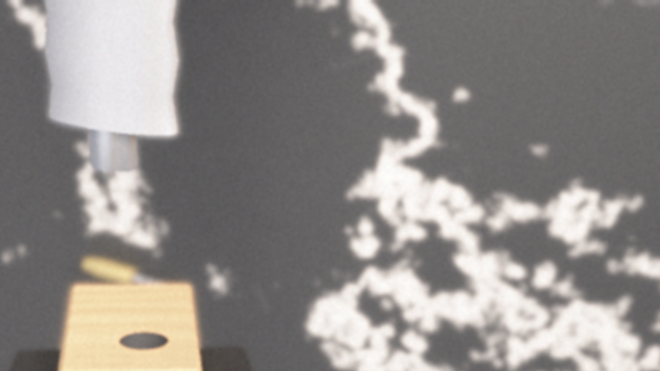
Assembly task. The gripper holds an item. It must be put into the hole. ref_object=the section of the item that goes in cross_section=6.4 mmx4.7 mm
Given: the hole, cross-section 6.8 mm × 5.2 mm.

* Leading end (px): (113, 166)
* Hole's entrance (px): (143, 340)
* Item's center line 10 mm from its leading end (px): (110, 83)
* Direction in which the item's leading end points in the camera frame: [-0.02, 0.86, 0.50]
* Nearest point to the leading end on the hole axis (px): (140, 166)
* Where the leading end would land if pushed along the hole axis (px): (119, 341)

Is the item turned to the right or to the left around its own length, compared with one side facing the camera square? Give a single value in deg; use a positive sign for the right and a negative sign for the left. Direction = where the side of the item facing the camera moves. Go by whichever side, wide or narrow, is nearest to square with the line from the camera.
-29

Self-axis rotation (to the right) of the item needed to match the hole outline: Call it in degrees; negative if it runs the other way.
+27

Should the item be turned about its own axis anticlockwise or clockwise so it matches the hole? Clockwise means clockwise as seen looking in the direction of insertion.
Anticlockwise

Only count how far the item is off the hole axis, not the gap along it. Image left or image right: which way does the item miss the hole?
Image left
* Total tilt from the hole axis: 0°
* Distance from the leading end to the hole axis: 3.3 mm
